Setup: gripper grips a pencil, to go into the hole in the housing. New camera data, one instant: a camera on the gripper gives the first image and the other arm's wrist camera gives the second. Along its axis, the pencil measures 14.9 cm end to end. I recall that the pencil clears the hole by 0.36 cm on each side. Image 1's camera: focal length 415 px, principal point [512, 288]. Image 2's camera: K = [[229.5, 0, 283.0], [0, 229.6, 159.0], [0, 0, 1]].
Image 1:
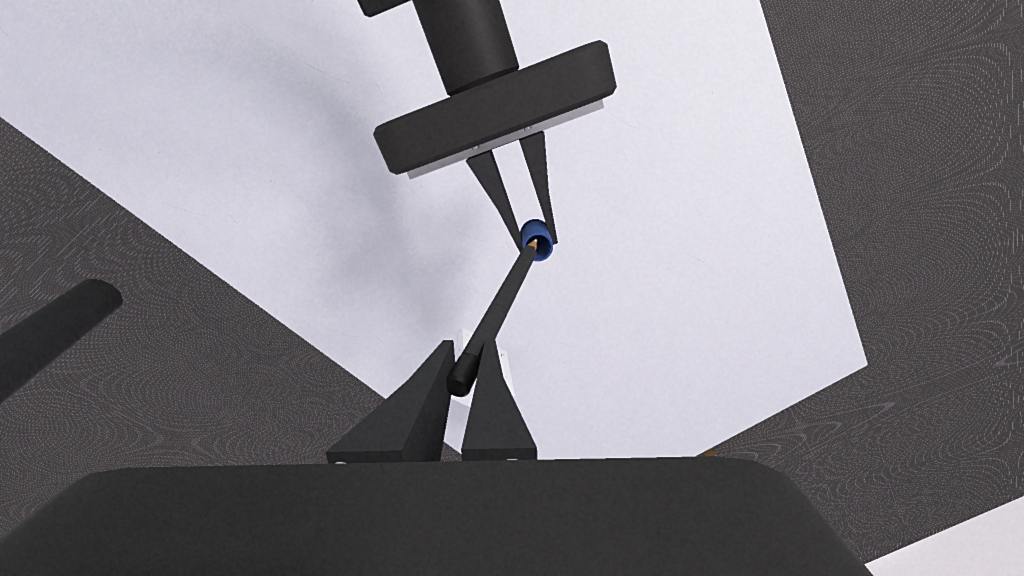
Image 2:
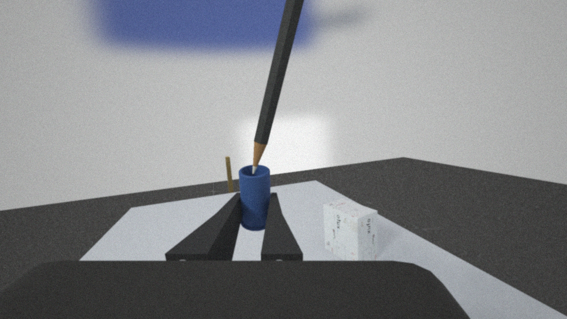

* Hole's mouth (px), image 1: [538, 247]
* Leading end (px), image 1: [535, 239]
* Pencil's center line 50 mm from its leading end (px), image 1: [519, 271]
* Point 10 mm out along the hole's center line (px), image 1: [539, 251]
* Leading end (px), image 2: [253, 173]
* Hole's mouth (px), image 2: [254, 170]
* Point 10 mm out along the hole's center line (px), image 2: [253, 155]
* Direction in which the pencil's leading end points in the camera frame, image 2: [-0.26, 0.91, 0.33]
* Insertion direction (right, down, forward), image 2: [0.00, 0.93, 0.37]
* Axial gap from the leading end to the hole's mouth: 0.2 mm
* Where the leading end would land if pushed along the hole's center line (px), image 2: [253, 173]
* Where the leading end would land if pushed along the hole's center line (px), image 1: [535, 239]

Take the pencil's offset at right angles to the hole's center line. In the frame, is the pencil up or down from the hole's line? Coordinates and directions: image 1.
It's up from the line in the frame.

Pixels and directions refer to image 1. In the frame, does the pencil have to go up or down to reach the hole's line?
It has to go down in the frame.

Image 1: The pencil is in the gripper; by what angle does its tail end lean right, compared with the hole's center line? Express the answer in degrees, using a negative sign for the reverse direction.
-13.5

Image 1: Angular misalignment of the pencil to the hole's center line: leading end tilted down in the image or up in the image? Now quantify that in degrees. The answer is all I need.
Up, 6.6°

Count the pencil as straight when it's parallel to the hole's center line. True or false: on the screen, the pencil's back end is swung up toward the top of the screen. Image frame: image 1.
False
